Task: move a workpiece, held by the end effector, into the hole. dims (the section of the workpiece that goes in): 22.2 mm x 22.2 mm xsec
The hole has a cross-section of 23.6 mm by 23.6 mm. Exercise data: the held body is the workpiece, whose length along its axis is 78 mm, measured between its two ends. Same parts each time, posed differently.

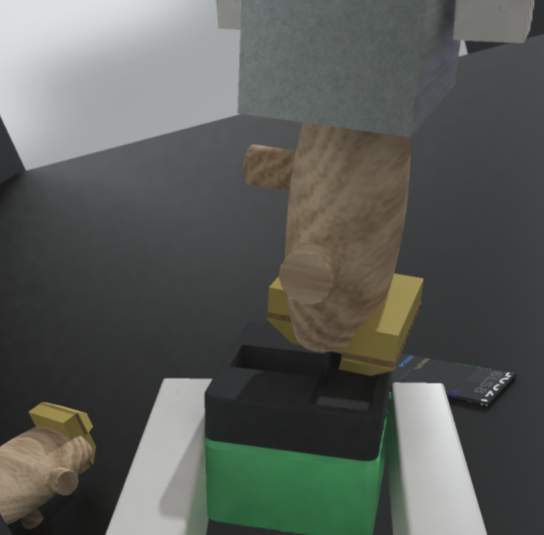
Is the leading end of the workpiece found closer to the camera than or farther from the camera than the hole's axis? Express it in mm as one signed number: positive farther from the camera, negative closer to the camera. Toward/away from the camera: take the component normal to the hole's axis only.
1

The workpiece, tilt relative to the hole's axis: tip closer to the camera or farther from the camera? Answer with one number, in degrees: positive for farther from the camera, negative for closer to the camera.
0
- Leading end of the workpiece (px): x=337, y=346
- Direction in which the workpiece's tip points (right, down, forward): [-0.07, 0.92, 0.38]
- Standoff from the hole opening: 3 mm

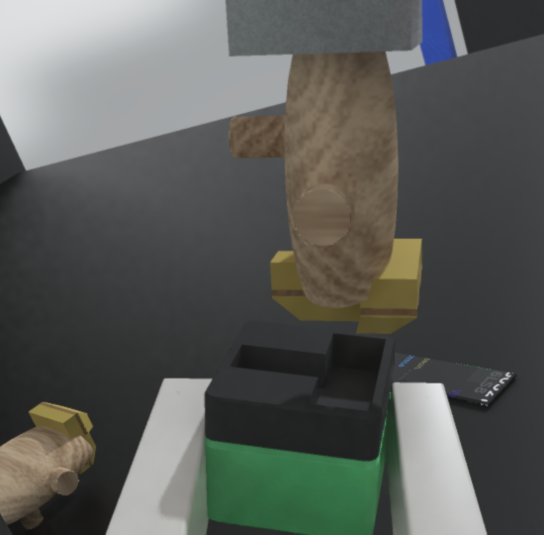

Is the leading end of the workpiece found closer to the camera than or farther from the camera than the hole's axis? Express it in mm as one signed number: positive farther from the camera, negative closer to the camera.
-2

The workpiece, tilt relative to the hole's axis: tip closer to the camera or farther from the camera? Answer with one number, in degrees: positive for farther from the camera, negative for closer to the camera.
-6
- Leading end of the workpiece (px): x=347, y=316
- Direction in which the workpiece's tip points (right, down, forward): [0.04, 0.96, 0.28]
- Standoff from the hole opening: 10 mm

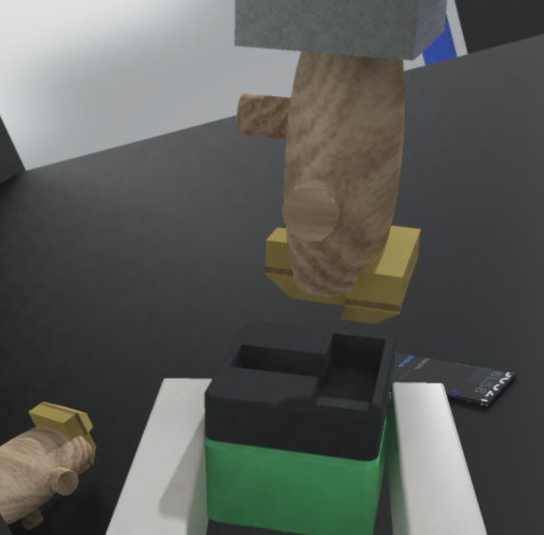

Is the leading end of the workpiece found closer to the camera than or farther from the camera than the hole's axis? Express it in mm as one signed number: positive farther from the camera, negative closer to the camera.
2

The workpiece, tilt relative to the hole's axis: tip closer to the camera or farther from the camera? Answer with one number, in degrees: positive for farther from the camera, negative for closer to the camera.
-1
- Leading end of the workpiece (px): x=337, y=299
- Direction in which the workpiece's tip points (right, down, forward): [-0.05, 0.93, 0.36]
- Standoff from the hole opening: 11 mm

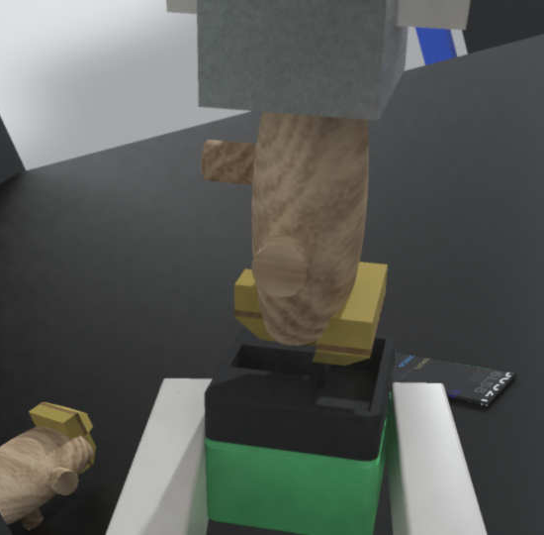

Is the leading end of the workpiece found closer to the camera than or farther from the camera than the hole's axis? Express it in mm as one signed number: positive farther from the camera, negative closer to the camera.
0

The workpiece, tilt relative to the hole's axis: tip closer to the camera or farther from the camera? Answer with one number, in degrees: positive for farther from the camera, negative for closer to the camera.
0
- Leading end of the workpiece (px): x=307, y=338
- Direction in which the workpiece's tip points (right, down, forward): [-0.04, 0.92, 0.38]
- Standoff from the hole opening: 4 mm

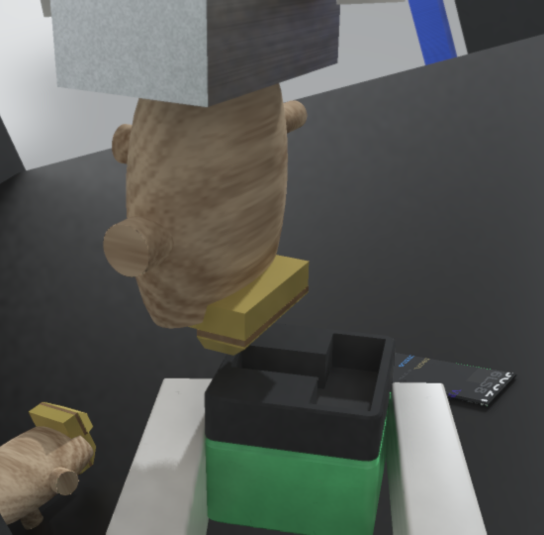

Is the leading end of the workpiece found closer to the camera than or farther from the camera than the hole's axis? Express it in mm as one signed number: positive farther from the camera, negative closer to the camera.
3

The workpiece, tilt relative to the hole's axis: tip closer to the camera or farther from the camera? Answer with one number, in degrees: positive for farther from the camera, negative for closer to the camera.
0
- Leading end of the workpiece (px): x=216, y=326
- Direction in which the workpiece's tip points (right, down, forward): [-0.04, 0.92, 0.38]
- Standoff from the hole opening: 5 mm

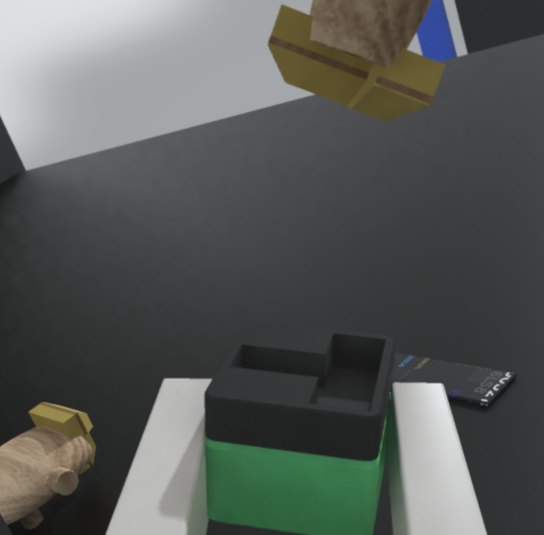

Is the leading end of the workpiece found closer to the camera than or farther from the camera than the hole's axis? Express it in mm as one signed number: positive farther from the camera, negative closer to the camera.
1

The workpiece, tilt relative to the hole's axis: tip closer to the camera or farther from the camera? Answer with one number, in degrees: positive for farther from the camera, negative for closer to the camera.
-9
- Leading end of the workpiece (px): x=332, y=99
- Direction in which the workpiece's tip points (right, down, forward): [-0.35, 0.91, 0.22]
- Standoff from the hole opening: 43 mm

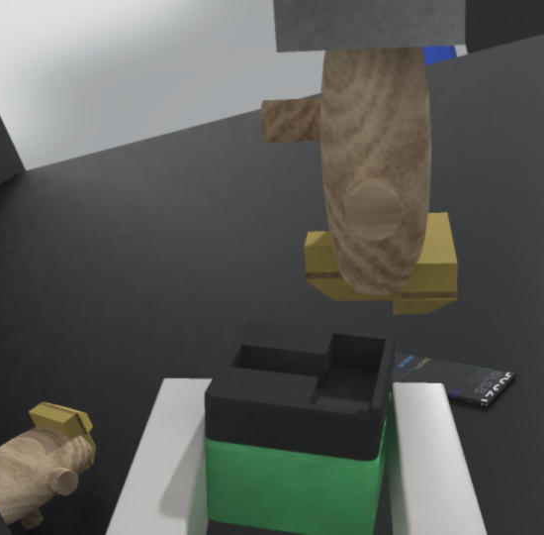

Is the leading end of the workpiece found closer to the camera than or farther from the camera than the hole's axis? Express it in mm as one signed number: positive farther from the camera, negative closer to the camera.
1

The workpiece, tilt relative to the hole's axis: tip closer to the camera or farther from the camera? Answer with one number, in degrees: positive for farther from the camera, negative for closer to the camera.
0
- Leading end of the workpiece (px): x=380, y=294
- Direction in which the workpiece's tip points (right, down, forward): [0.05, 0.93, 0.37]
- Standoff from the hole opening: 12 mm

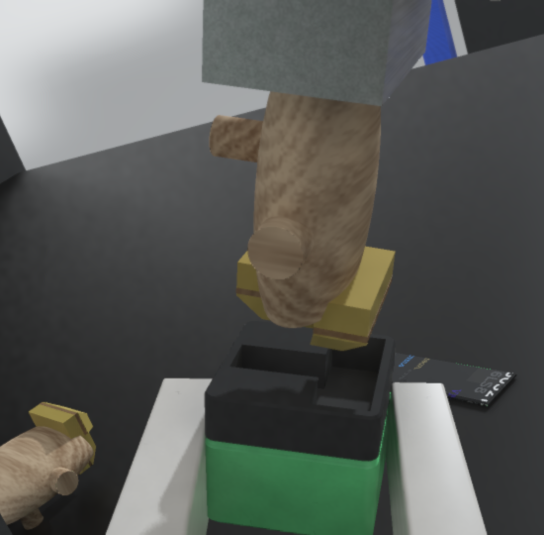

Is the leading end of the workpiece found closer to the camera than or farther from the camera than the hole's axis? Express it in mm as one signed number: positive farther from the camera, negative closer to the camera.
0

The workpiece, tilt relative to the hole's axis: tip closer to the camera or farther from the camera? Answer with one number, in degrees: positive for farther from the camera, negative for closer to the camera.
2
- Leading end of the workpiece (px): x=308, y=321
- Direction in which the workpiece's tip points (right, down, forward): [-0.08, 0.91, 0.41]
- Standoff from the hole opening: 8 mm
